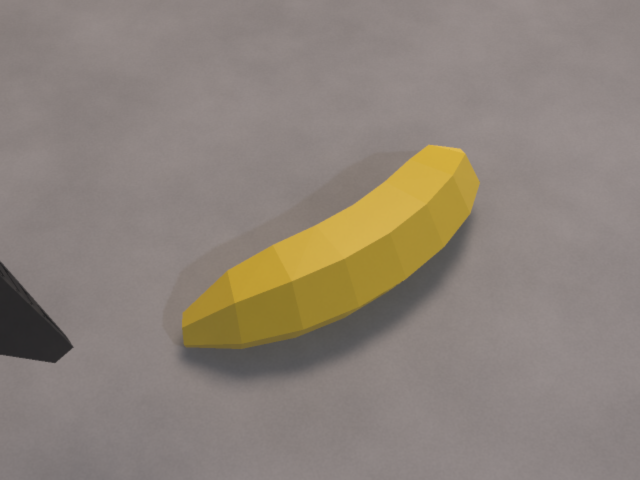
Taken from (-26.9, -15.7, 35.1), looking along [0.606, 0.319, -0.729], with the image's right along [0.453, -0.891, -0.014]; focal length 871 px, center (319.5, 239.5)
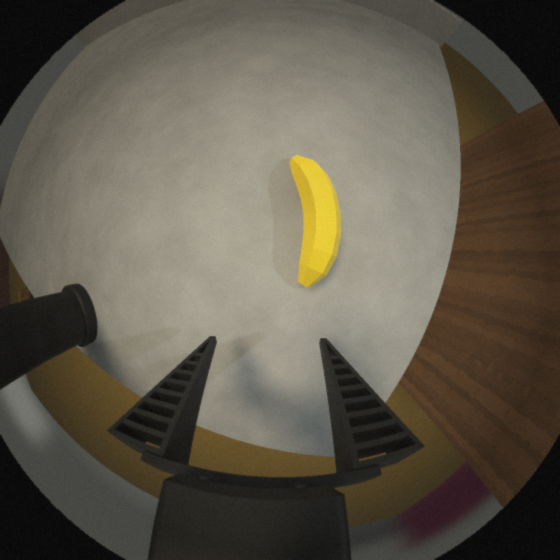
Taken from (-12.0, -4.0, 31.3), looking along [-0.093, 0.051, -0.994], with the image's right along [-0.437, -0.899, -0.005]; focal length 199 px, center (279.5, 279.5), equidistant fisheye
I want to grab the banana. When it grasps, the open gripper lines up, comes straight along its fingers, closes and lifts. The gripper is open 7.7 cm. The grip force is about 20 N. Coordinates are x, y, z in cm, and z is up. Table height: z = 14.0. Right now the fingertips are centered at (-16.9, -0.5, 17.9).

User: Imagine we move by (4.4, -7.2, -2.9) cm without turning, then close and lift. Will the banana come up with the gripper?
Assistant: Yes
